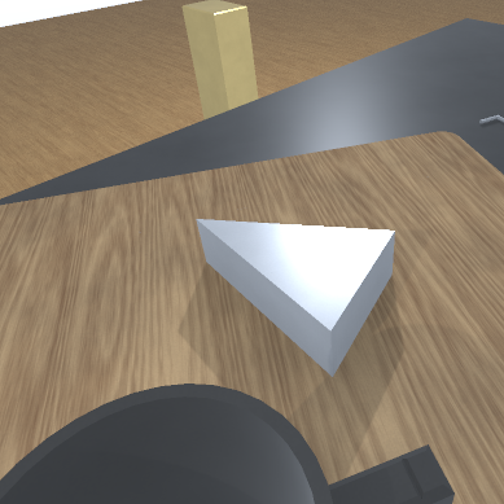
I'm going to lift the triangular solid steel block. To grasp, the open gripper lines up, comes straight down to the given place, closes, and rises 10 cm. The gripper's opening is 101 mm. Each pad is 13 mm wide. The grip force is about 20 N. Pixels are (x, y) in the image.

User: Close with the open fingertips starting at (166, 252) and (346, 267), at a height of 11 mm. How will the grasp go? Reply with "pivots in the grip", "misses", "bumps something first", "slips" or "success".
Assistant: bumps something first
